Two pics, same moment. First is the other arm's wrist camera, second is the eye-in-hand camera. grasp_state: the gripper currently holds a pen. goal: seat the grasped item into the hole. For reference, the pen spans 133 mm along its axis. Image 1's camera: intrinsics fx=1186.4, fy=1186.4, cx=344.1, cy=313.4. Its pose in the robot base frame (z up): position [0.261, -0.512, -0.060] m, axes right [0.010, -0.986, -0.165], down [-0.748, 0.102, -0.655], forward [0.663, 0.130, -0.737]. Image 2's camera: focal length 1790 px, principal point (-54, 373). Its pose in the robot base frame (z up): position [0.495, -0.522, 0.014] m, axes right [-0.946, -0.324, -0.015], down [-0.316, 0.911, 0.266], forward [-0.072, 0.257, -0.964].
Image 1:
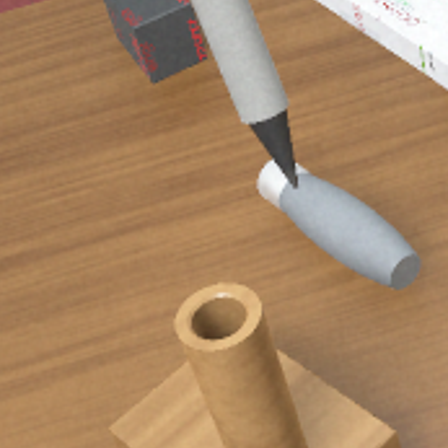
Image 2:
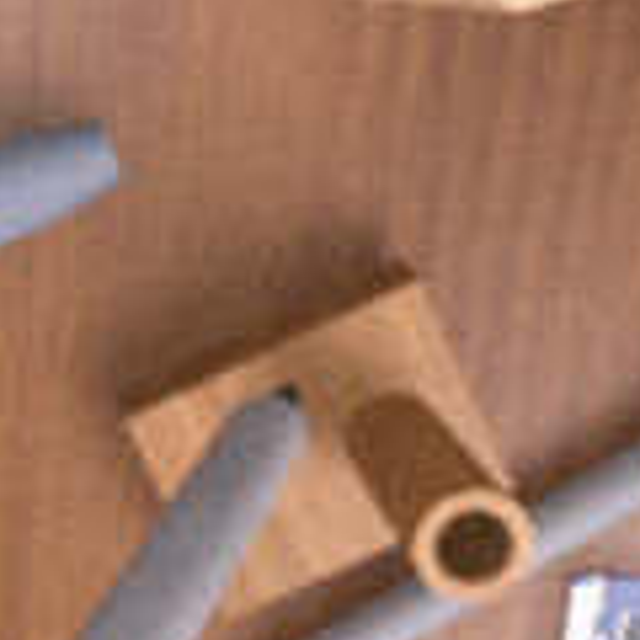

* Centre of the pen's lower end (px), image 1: (296, 187)
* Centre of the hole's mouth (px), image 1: (218, 316)
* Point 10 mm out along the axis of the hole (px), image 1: (204, 278)
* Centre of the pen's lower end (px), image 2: (293, 385)
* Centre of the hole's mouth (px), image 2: (473, 547)
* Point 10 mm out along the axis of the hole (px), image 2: (494, 574)
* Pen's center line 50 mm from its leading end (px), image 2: (198, 537)
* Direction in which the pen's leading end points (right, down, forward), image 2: [0.37, -0.32, 0.87]
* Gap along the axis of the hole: 0.3 mm
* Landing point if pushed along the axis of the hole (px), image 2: (293, 384)
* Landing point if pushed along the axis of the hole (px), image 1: (296, 188)
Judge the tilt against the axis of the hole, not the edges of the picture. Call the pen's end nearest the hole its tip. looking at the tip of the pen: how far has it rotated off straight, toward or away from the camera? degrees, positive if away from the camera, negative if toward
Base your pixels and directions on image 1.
-21°
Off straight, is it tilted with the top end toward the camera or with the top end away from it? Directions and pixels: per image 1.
Top away
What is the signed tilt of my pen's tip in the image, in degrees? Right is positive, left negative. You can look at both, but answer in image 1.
6°
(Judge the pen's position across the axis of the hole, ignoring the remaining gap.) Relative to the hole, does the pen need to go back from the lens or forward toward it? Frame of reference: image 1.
Forward toward the lens, 27.0 mm.
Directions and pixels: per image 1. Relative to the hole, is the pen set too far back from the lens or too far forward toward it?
Too far back from the lens, 27.0 mm.
